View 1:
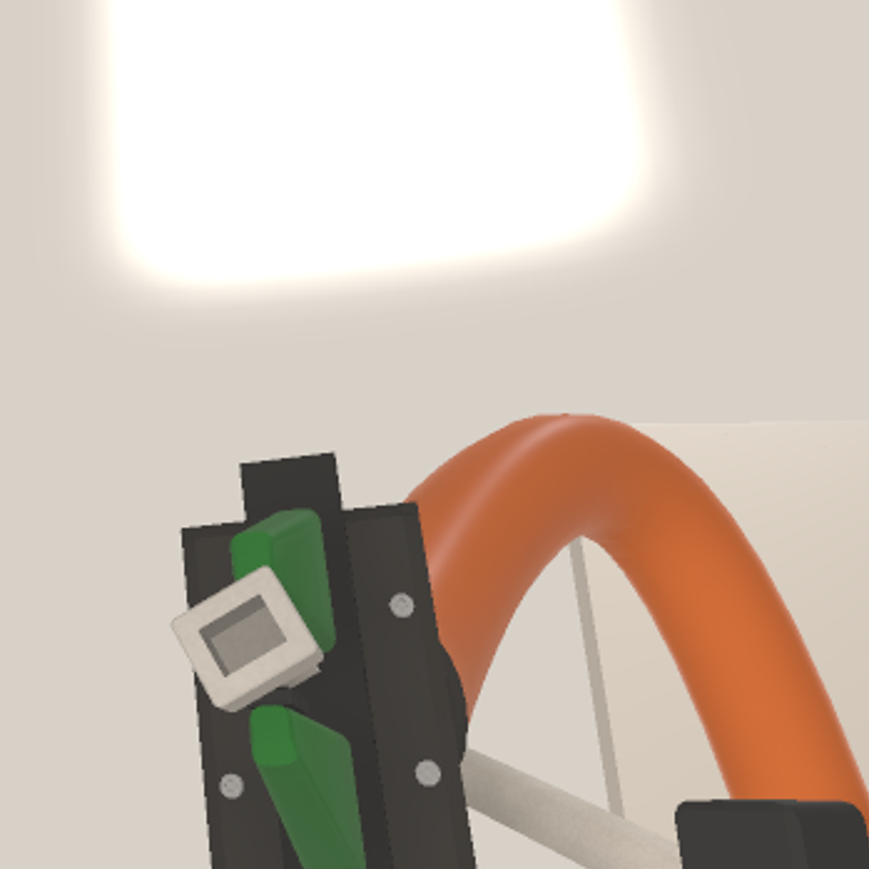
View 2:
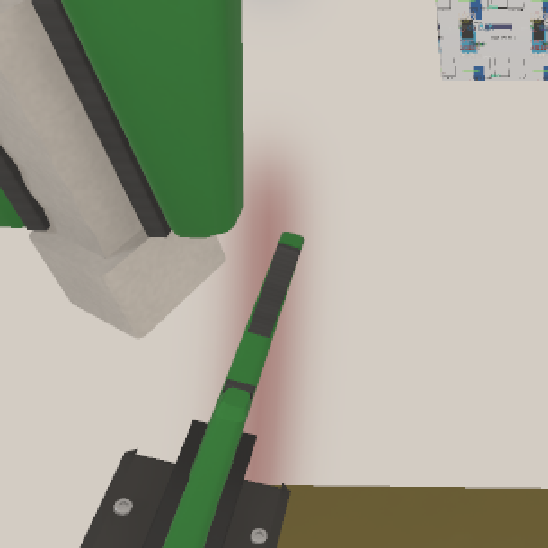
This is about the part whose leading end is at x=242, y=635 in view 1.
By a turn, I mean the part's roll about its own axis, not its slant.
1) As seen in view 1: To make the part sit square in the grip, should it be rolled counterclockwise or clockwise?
clockwise
